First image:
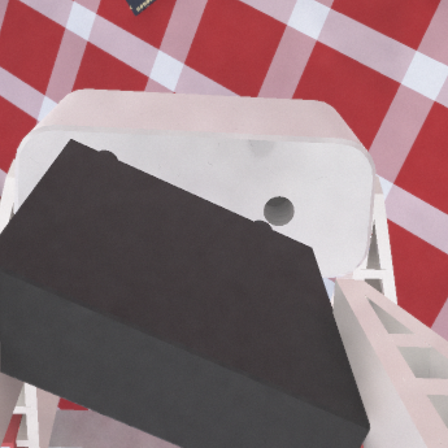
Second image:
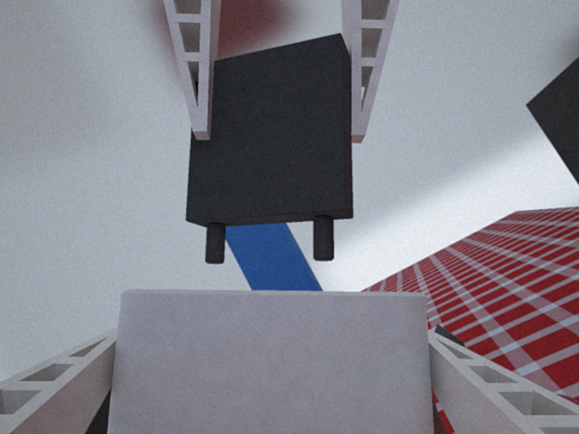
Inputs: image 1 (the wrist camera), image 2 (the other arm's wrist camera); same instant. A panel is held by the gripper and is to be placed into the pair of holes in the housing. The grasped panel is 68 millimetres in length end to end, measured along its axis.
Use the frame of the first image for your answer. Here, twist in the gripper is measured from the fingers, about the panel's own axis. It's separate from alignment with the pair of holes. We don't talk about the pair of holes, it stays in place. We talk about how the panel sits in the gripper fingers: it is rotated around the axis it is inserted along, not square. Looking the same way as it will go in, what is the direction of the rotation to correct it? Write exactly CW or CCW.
CCW
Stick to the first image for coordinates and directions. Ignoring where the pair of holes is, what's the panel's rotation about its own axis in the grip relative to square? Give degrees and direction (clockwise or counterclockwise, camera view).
23° clockwise
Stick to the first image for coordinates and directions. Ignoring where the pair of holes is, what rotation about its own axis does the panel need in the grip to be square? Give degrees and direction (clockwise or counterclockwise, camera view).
23° counterclockwise
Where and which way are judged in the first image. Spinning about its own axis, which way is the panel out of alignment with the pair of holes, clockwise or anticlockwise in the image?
It's out clockwise.
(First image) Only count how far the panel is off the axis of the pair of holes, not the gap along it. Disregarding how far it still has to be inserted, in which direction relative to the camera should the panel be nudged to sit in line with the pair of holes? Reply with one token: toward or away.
away
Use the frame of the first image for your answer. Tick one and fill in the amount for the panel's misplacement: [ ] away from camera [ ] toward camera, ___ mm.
Toward camera, 5.0 mm
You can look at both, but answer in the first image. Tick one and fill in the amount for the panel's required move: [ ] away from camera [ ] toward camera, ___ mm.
Away from camera, 5.0 mm
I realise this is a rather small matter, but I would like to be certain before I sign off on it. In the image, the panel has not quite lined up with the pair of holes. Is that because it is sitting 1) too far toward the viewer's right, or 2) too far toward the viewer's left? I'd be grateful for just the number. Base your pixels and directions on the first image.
2
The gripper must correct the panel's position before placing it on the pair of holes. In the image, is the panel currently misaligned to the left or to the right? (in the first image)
To the left
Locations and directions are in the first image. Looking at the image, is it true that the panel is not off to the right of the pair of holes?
Yes
